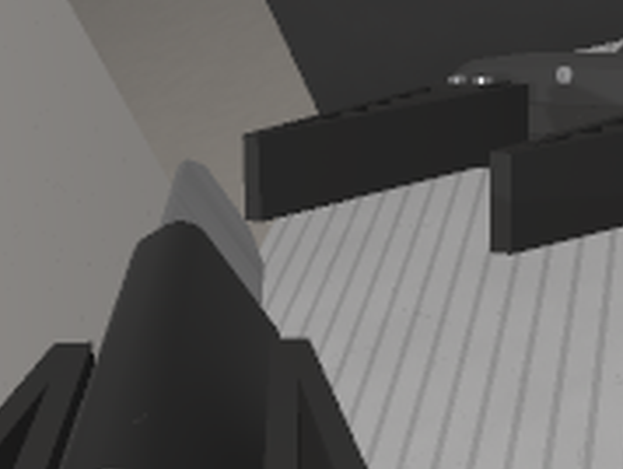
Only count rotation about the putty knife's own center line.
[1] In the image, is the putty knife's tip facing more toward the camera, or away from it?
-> Away
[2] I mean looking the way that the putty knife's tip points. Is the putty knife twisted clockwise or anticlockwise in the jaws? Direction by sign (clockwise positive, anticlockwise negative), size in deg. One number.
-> -32
